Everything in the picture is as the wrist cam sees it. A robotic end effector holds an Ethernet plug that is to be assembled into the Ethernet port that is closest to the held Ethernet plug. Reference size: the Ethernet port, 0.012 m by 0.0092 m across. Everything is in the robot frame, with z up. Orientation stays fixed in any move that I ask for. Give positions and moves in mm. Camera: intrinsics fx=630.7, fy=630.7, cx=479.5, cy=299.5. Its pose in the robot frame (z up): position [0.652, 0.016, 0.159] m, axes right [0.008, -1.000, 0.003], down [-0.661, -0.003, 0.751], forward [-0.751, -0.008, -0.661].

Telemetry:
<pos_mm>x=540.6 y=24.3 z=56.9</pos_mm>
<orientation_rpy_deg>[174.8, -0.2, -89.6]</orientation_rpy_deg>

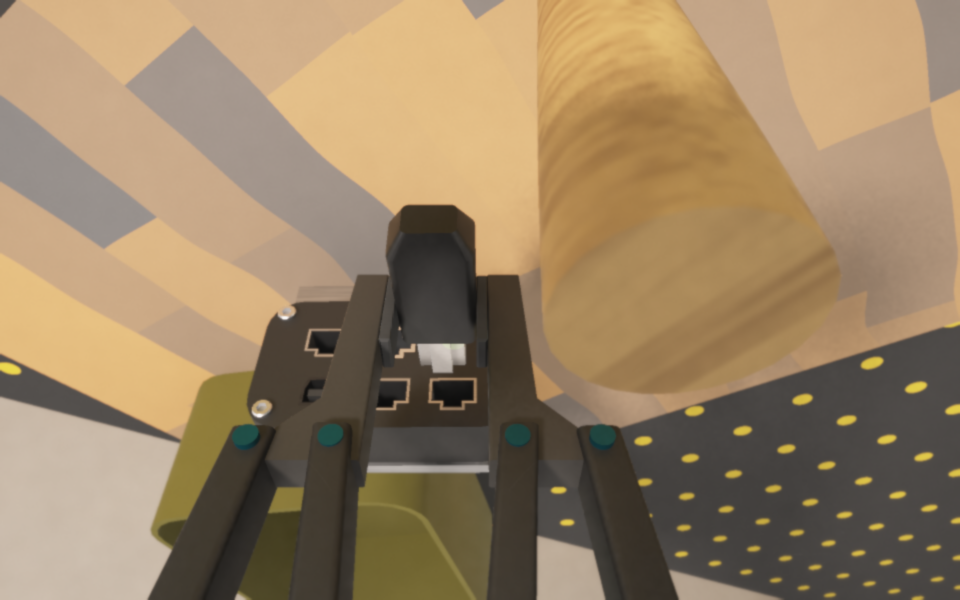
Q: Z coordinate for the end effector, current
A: 56.9 mm

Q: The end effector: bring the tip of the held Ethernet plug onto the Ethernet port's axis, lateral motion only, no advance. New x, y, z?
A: x=540.6 y=22.4 z=57.4

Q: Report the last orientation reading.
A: [174.8, -0.2, -89.6]
